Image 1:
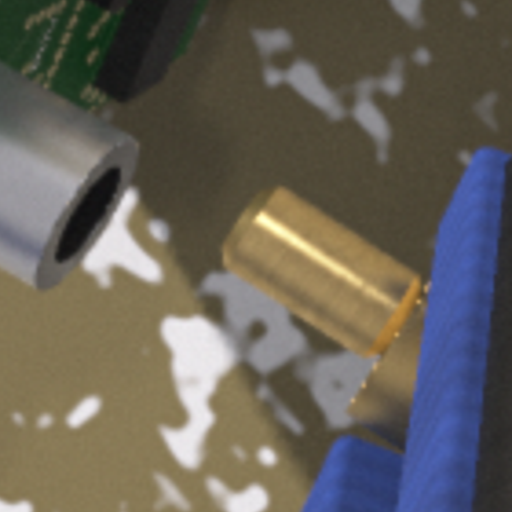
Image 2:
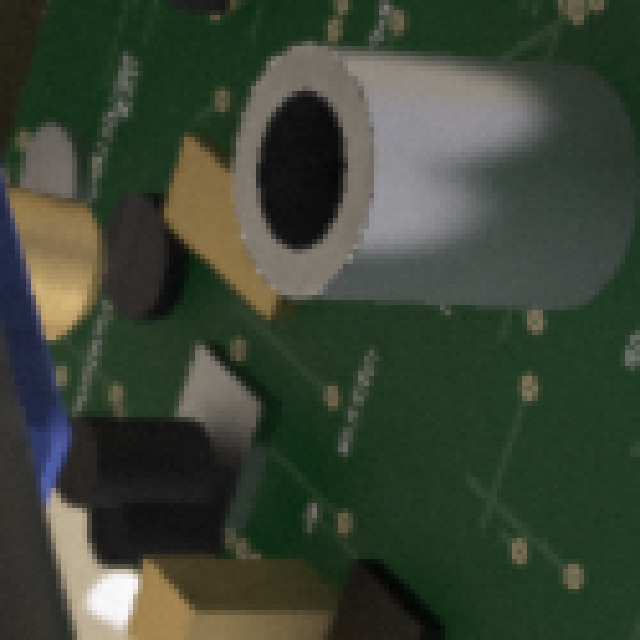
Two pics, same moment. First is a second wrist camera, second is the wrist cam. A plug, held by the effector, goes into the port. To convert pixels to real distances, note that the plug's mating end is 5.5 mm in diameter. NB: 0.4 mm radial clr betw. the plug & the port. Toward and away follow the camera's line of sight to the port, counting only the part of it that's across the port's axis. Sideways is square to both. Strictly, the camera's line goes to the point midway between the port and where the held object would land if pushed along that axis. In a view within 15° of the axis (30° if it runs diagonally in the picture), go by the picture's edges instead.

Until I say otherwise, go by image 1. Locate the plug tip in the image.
[241, 218]

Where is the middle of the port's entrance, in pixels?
[88, 214]

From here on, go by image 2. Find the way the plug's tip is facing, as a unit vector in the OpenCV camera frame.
[0.92, 0.23, 0.30]

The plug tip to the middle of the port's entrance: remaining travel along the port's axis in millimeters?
8.5 mm

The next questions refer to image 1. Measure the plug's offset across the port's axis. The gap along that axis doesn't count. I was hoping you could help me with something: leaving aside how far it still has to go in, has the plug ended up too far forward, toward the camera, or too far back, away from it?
forward

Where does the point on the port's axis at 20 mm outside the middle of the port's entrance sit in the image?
[382, 385]

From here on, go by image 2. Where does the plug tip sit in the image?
[80, 275]

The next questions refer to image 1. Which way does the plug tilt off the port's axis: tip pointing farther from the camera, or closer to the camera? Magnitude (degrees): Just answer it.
closer, 10°

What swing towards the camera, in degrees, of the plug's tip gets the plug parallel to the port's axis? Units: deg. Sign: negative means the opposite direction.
-10

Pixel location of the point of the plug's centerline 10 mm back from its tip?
[388, 314]

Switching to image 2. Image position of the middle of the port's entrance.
[302, 170]

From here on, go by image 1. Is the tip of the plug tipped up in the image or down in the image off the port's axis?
up

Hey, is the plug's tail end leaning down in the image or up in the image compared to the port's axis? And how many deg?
down, 3°

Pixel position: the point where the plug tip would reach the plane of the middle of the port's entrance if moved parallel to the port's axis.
[115, 146]

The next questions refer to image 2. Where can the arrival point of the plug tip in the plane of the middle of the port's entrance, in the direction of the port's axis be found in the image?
[272, 284]
